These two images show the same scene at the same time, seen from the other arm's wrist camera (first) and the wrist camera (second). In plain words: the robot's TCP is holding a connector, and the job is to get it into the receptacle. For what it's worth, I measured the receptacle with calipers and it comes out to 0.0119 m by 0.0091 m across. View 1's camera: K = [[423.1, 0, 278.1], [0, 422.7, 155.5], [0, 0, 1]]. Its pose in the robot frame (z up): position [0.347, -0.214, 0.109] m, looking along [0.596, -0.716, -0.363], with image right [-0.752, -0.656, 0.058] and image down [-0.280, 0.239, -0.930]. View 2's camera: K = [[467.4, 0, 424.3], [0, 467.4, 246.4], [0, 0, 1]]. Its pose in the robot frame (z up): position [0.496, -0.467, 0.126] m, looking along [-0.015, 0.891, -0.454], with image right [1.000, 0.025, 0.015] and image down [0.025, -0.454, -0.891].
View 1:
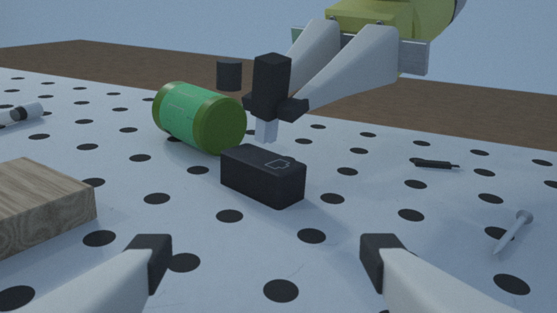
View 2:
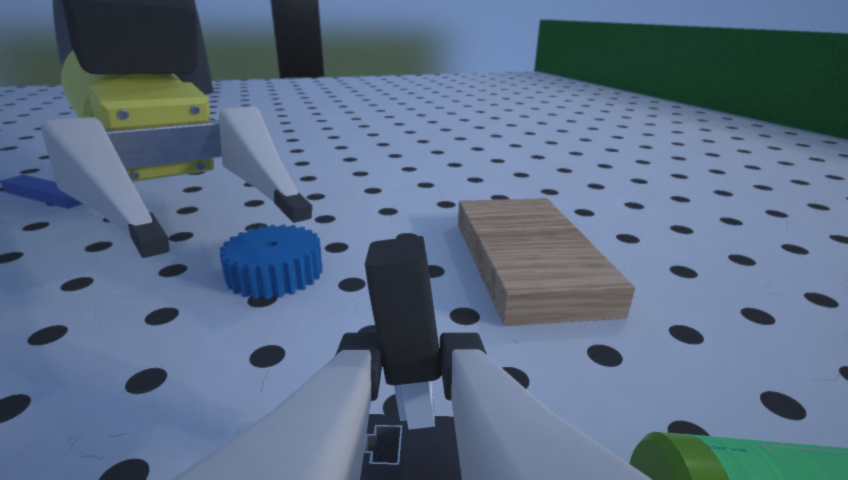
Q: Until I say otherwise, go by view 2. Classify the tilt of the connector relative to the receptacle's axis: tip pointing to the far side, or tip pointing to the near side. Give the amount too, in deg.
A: Near side, 7°
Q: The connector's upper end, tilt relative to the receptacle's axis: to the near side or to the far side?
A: Far side
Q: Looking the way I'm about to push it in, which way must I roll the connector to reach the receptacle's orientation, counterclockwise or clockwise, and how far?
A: Clockwise, 3°.
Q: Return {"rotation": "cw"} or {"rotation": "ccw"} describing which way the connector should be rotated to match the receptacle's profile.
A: {"rotation": "cw"}
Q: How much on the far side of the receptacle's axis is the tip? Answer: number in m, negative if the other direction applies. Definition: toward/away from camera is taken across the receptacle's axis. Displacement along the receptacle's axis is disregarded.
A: -0.0006
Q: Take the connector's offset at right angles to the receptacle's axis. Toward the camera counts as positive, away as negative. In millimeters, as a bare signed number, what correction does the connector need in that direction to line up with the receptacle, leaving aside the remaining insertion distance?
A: -0.6
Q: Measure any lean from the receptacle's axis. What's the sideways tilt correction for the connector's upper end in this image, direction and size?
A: Right, 8°
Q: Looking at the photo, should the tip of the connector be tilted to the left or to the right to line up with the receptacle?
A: To the left.
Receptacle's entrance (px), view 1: [277, 163]
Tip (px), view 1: [265, 138]
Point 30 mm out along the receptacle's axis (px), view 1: [280, 110]
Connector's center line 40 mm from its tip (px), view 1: [272, 69]
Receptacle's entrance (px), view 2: [386, 443]
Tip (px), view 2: [421, 412]
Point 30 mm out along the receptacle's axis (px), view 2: [383, 357]
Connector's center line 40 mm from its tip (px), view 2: [399, 273]
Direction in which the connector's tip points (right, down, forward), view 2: [0.13, 0.93, 0.35]
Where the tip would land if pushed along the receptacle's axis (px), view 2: [421, 444]
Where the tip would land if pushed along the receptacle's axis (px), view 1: [264, 159]
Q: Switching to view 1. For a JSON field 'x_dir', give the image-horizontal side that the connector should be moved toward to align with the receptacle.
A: right
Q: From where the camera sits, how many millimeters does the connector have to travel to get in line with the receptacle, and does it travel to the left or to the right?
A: 7.2 mm, to the right
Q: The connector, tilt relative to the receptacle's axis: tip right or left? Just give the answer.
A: Left
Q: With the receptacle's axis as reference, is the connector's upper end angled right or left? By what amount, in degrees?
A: Right, 2°
